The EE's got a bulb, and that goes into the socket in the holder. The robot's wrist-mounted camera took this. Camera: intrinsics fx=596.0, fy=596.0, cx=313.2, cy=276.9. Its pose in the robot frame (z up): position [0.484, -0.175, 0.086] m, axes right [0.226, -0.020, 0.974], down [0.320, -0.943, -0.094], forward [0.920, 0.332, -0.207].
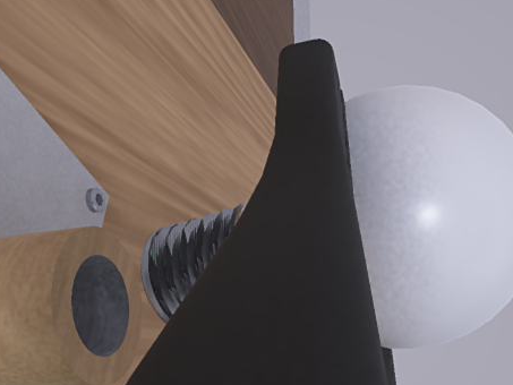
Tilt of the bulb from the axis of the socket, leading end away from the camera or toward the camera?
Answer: away
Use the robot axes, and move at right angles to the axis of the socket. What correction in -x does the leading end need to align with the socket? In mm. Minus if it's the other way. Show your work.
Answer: Move down in the image ≈ 3.1 mm, along [0.34, -0.94, 0.00]
Move away from the camera ≈ 5.1 mm, along [0.94, 0.34, 0.00]
x: 3.1 × 0.34 + 5.1 × 0.94 = 5.8 mm
So: -5.8
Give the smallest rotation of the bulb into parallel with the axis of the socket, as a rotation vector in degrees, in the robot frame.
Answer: [4, 11, 0]
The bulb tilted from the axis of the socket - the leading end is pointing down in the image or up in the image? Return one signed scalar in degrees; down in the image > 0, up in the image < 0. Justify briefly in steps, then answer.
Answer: Leading end at [172, 280]
50 mm back along its center line: [496, 195]
If it were straight, that would be at [503, 246]
The difference has a component of 48.5 px up in the image
At about 7.48 px/mm, that's 48.5 / 7.48 = 6.5 mm
Its tail end leans asin(6.5 / 50) = 7° that way, so its leading end points down in the image
So: 7
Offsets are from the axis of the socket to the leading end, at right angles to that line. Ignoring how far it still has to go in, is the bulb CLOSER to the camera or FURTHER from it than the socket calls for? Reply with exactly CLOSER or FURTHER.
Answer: CLOSER
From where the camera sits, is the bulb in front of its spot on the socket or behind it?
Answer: in front
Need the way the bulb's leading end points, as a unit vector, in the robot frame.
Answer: [0.19, -0.07, -0.98]
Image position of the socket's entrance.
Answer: [102, 305]
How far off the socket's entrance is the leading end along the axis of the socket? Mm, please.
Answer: 15.7 mm
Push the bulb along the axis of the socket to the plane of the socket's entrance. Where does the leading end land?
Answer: [83, 289]
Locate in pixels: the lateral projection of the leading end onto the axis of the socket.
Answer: [188, 297]
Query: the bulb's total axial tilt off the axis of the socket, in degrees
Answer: 12°
